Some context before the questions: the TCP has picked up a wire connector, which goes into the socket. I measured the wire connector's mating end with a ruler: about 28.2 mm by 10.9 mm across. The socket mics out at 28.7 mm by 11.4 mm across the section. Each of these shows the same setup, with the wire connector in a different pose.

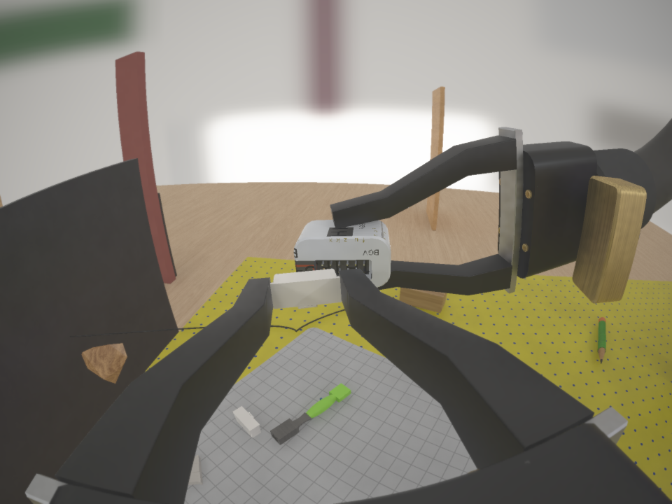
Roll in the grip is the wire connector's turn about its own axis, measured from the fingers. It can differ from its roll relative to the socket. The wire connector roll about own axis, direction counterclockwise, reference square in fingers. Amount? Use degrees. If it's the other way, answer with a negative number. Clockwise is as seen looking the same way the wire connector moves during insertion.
0.0
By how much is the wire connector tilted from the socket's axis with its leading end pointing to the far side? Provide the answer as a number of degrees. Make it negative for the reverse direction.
13.8
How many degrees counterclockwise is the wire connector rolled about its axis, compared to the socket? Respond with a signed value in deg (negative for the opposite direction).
0.0
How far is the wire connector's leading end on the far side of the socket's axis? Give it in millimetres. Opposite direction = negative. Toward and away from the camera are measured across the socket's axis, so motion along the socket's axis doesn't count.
4.1
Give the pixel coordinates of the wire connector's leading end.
[305, 282]
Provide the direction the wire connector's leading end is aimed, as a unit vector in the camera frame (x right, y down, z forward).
[-0.13, -0.25, 0.96]

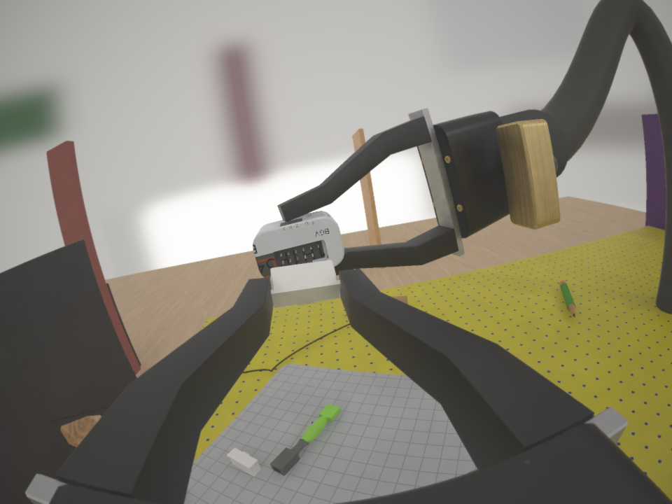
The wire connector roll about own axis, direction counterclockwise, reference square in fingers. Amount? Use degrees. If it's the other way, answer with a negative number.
-1.3
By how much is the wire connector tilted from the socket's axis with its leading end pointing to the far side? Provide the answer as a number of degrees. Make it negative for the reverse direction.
-34.5
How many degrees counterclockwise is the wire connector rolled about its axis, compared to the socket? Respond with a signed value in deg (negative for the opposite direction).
-8.8
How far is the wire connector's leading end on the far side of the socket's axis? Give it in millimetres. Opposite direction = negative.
0.0
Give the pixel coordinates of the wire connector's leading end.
[301, 270]
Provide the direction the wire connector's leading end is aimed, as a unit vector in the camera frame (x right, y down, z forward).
[-0.21, -0.75, 0.63]

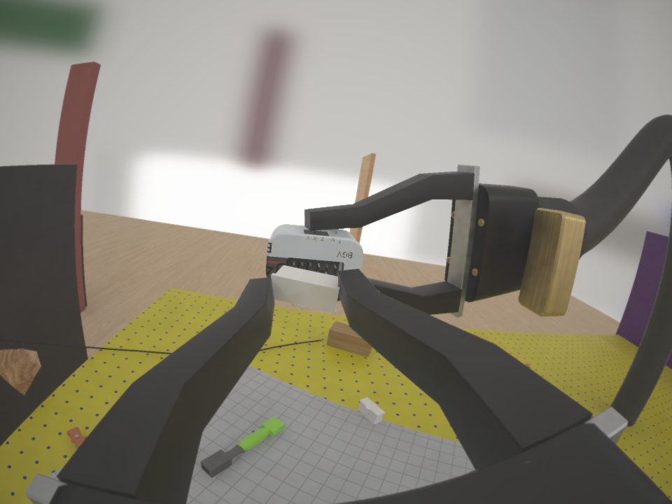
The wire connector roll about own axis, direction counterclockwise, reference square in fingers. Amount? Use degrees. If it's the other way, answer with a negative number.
-12.5
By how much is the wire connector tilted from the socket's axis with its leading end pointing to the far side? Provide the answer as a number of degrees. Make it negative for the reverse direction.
-0.5
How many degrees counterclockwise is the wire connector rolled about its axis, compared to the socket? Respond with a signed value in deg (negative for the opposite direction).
-1.9
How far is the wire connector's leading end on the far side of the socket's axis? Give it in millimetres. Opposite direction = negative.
1.3
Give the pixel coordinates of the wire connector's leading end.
[310, 281]
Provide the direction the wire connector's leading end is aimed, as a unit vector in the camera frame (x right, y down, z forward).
[0.14, -0.30, 0.94]

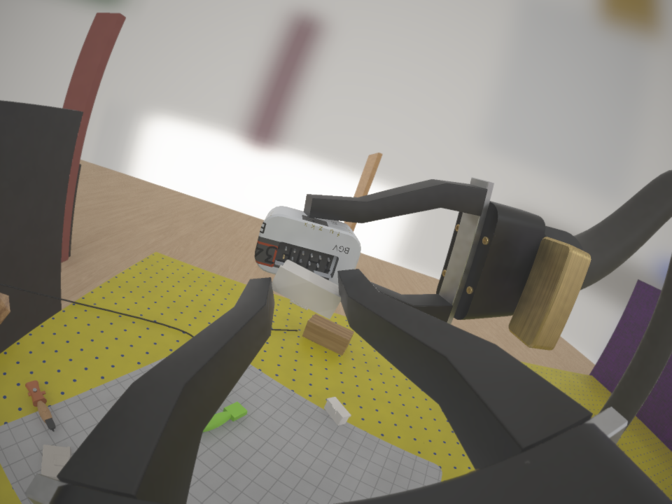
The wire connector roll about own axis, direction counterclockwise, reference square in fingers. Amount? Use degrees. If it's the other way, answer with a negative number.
-31.9
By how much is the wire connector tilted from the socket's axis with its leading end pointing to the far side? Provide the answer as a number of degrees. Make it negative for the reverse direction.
3.3
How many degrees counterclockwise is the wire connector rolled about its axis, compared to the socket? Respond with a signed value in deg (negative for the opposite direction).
-11.0
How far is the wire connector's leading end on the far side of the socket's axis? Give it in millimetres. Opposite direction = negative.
10.1
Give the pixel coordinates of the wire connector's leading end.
[308, 282]
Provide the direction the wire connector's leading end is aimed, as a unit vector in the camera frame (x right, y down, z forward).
[0.03, -0.25, 0.97]

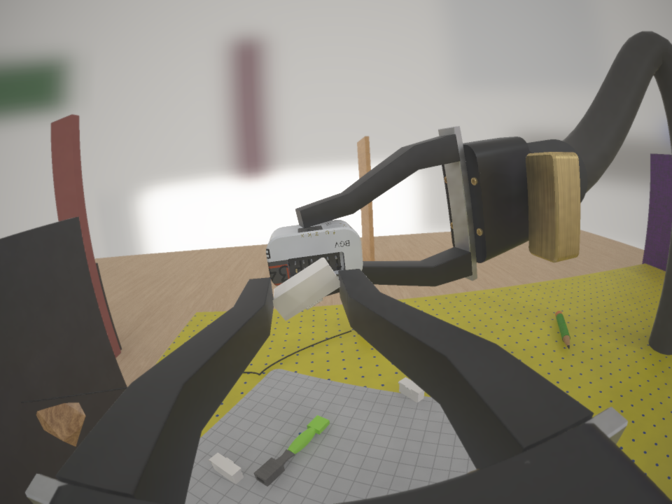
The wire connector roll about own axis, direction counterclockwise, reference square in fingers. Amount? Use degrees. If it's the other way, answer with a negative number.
28.5
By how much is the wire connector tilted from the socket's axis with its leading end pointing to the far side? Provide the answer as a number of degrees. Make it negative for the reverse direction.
-1.3
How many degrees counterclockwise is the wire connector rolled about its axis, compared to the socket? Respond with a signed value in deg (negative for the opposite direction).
26.0
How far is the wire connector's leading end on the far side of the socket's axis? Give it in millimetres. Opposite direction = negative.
2.8
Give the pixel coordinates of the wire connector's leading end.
[304, 281]
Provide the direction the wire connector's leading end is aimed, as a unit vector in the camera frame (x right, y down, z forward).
[-0.15, -0.27, 0.95]
